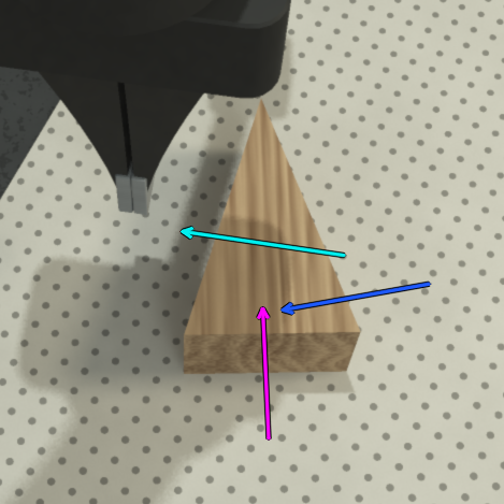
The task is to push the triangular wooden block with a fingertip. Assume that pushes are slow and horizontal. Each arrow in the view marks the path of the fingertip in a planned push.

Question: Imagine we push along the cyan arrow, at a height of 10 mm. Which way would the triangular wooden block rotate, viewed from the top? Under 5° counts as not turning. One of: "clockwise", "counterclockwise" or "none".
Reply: counterclockwise
